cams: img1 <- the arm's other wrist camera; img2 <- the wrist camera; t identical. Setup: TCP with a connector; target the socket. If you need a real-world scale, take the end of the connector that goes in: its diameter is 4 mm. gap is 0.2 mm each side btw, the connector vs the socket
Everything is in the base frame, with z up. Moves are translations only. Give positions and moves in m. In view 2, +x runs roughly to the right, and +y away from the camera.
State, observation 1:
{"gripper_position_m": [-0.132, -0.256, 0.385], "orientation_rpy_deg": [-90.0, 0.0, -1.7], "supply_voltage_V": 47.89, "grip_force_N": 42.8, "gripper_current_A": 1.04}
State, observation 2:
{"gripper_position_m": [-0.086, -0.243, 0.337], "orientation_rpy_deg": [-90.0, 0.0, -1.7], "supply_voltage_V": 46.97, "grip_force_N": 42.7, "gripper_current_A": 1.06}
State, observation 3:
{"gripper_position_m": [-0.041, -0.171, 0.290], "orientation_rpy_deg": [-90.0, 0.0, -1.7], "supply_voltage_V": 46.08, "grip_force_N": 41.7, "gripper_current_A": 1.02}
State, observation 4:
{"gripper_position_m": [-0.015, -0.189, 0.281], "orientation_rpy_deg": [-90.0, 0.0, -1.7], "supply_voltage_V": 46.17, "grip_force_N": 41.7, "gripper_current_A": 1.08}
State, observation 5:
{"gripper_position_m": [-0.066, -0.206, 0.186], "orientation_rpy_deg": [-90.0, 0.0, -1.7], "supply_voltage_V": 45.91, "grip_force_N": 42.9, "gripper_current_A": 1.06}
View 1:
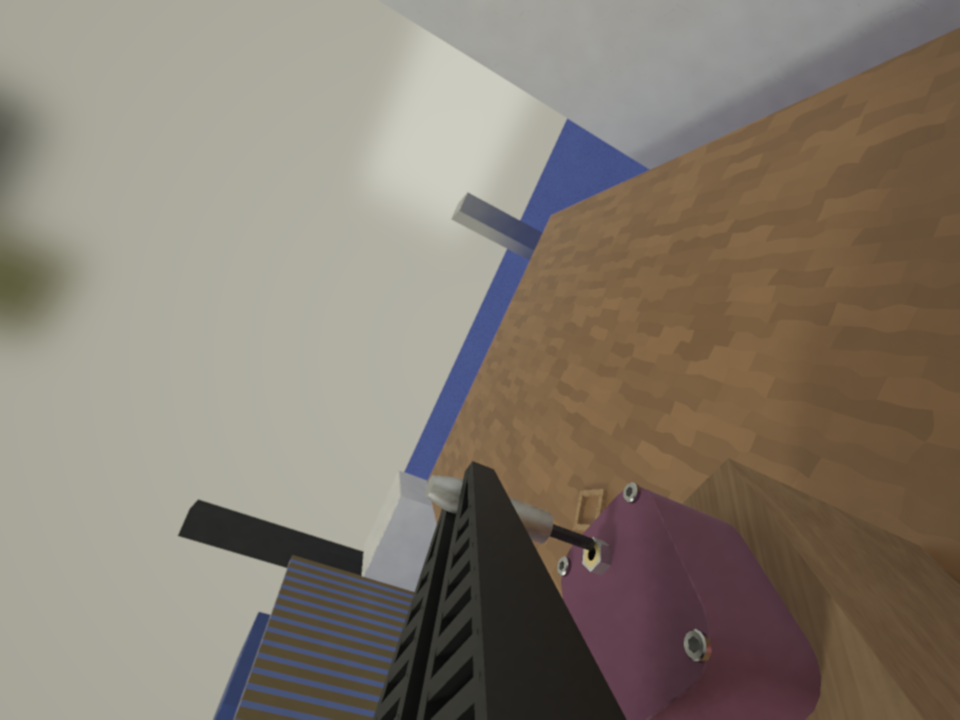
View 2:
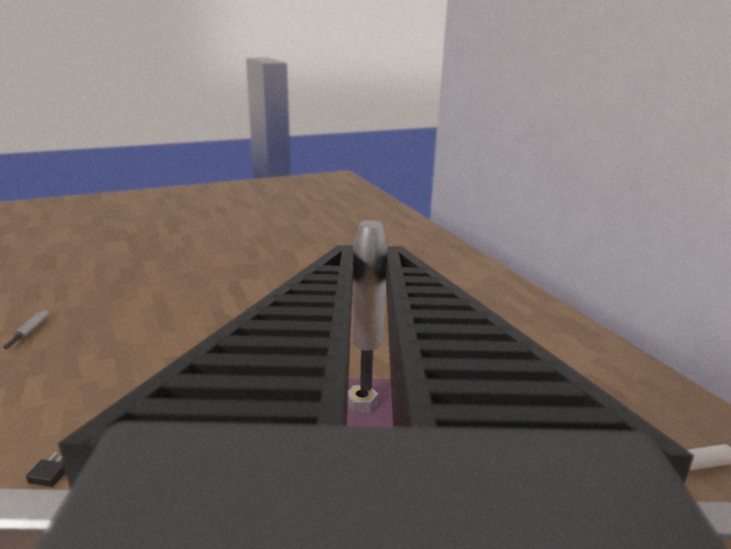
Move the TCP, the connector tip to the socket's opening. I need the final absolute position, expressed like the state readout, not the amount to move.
[-0.067, -0.208, 0.186]
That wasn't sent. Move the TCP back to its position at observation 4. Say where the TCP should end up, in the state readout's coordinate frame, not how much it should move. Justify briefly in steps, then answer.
Now at [-0.066, -0.206, 0.186]
Move by [0.051, 0.017, 0.095]
x: -0.066 + 0.051 = -0.015
y: -0.206 + 0.017 = -0.189
z: 0.186 + 0.095 = 0.281
=> [-0.015, -0.189, 0.281]
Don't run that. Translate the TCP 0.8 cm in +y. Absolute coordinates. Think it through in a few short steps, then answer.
Now at [-0.066, -0.206, 0.186]
Move by [0.000, 0.008, 0.000]
x: -0.066 + 0.000 = -0.066
y: -0.206 + 0.008 = -0.198
z: 0.186 + 0.000 = 0.186
=> [-0.066, -0.198, 0.186]
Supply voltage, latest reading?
45.91 V
